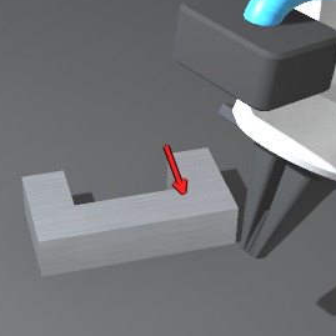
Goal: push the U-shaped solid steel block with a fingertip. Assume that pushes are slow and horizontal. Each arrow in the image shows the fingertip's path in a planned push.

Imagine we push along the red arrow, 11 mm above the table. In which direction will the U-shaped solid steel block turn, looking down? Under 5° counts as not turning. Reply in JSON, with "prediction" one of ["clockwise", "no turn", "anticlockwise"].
{"prediction": "clockwise"}
